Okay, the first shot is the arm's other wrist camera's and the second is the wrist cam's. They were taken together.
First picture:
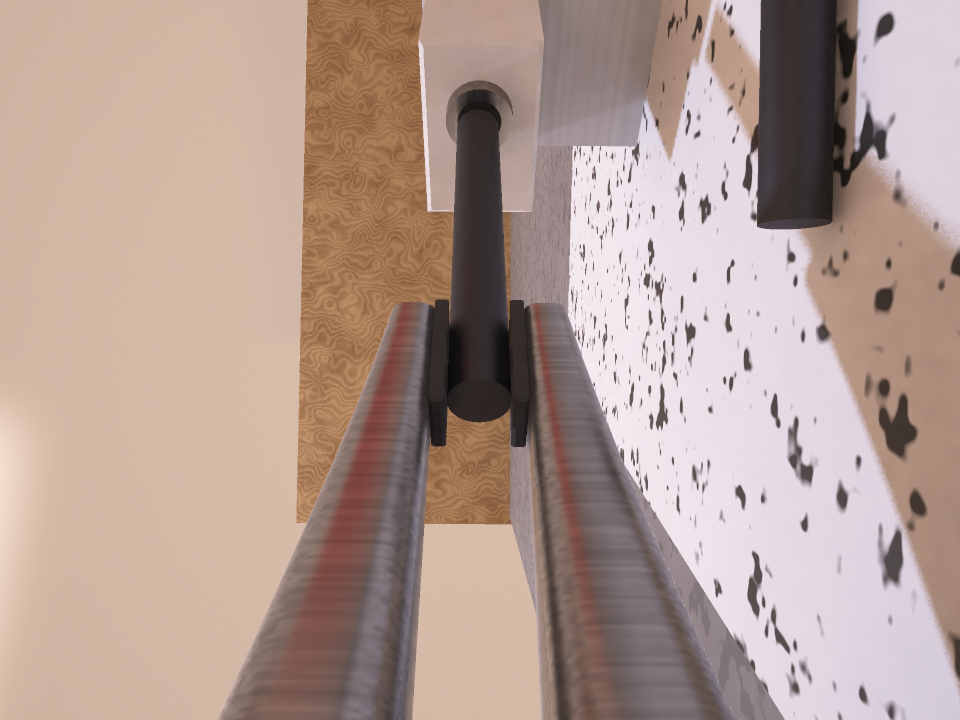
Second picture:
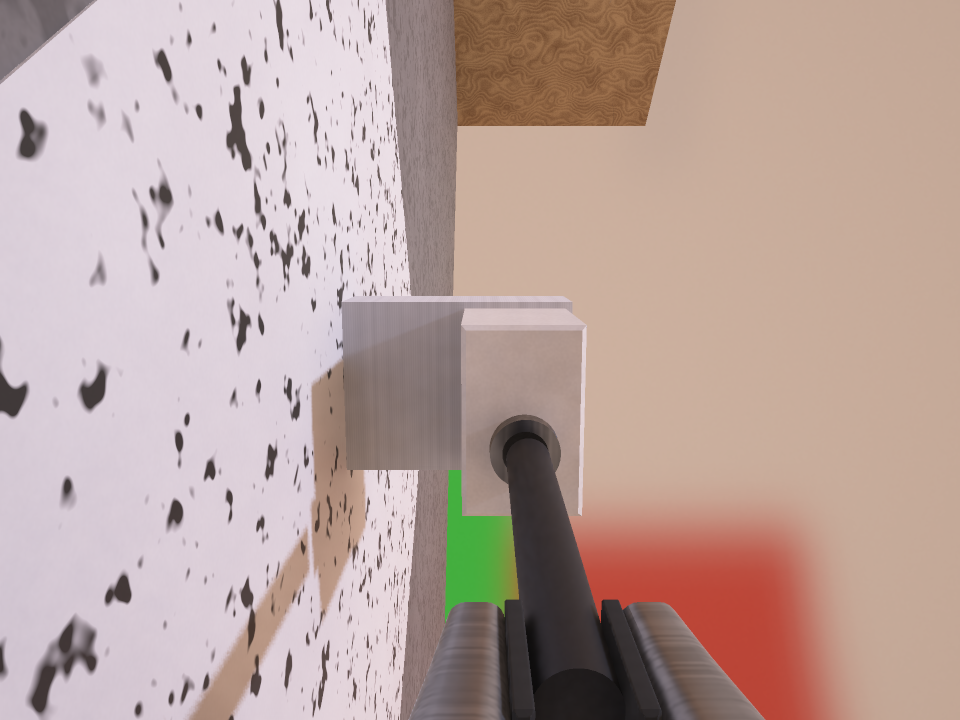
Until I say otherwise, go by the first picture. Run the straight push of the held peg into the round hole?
Yes. It's lined up and straight, so push it straight in.
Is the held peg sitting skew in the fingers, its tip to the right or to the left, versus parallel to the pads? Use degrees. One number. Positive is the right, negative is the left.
0
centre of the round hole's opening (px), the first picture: (479,122)
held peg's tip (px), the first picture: (477,129)
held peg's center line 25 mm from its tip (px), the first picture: (478,188)
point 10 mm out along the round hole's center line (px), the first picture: (479,143)
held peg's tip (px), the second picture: (528,459)
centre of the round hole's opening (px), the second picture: (525,454)
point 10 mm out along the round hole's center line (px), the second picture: (528,468)
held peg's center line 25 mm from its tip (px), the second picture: (536,502)
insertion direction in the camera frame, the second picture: [0.00, -0.16, 0.99]
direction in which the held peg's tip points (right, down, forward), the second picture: [0.01, -0.16, 0.99]
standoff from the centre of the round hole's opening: 4 mm
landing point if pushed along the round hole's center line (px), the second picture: (527,454)
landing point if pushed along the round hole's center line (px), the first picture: (477,121)
